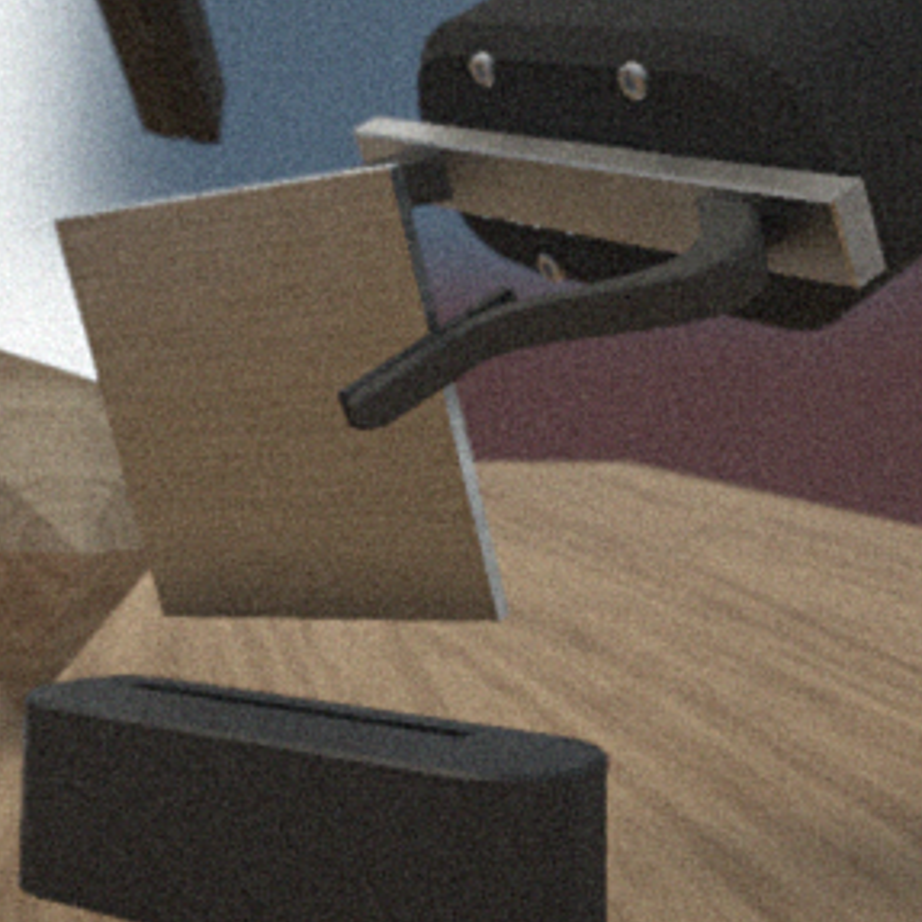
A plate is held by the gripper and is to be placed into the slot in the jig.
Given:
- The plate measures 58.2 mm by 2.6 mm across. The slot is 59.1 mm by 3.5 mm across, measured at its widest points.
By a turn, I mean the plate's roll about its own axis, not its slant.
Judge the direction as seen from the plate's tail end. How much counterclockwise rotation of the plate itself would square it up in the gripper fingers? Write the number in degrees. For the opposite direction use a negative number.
-24

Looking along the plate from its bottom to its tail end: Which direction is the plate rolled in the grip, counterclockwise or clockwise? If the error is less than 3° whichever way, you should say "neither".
clockwise

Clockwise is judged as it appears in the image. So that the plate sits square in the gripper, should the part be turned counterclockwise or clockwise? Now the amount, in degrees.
24° clockwise

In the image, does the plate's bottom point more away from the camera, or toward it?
away
